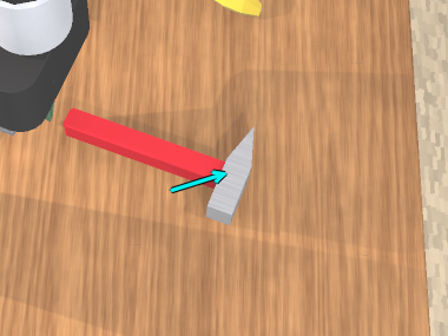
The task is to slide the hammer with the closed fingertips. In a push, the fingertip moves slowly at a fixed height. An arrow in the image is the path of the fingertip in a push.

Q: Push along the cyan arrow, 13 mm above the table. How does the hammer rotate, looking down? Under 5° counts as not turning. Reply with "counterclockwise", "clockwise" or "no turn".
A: clockwise
